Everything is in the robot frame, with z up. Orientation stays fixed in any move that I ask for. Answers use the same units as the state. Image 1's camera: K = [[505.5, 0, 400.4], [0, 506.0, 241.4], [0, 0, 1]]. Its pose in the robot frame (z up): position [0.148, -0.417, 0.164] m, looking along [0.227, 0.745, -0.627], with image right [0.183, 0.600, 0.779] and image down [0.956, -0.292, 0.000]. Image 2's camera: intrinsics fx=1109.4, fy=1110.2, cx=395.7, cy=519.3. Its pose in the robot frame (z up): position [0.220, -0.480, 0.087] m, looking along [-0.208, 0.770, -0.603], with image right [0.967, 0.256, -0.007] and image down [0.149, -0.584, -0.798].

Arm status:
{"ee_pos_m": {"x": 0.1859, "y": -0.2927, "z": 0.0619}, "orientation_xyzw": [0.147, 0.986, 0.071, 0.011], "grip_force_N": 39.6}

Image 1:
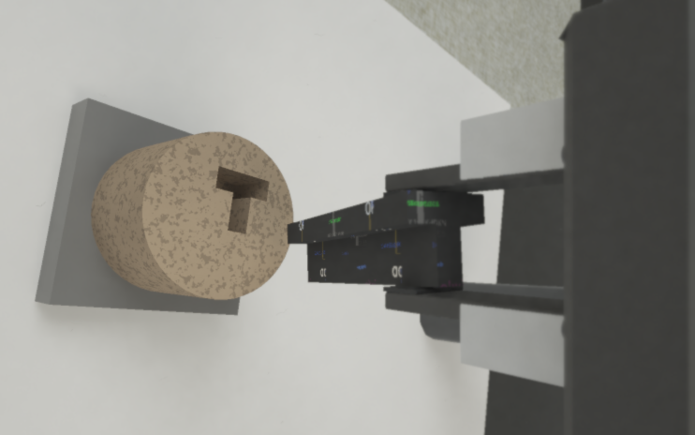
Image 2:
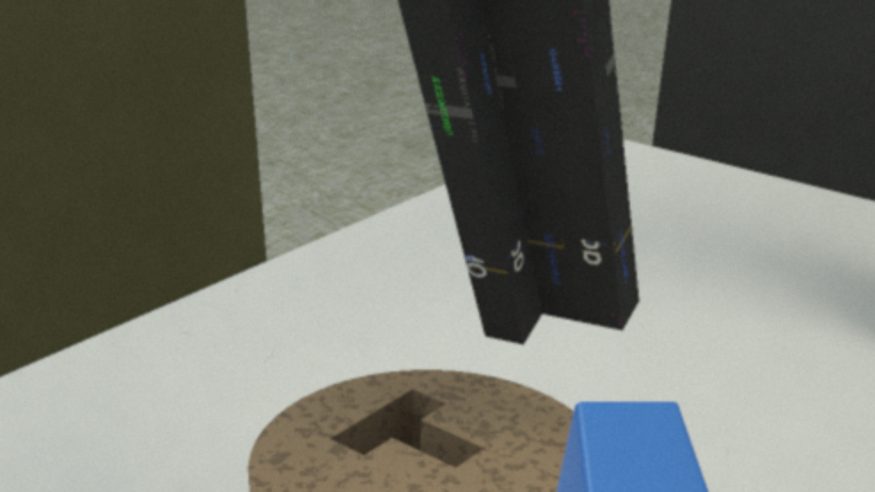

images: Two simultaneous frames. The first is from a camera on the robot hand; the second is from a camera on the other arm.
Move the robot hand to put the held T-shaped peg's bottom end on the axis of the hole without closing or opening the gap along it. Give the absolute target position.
{"x": 0.1568, "y": -0.3063, "z": 0.0619}
